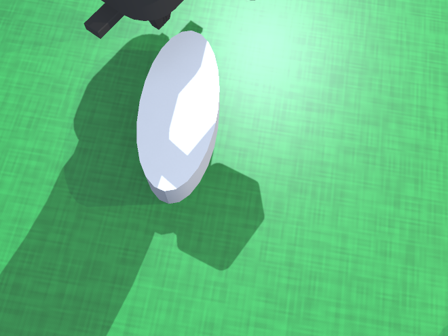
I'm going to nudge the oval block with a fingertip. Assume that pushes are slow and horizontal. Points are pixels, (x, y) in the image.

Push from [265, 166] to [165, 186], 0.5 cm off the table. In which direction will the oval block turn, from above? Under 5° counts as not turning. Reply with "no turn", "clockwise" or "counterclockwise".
clockwise
